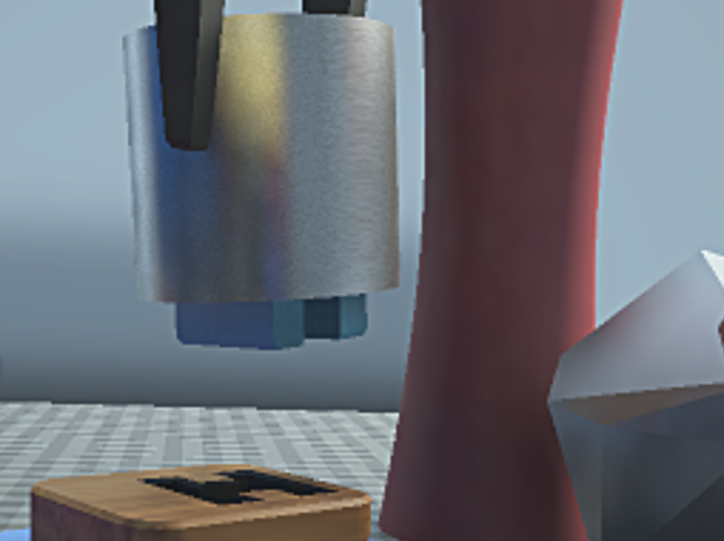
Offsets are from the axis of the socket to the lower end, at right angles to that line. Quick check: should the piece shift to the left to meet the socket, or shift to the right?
It should shift to the left.

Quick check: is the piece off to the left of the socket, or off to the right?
It's off to the right.

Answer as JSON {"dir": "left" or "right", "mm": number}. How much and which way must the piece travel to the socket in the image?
{"dir": "left", "mm": 6.5}

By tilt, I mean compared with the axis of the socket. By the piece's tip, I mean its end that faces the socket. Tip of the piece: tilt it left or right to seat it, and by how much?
Left by 4.4°

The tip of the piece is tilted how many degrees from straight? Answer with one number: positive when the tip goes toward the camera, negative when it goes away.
-3.7°

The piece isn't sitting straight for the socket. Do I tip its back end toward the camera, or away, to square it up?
Away
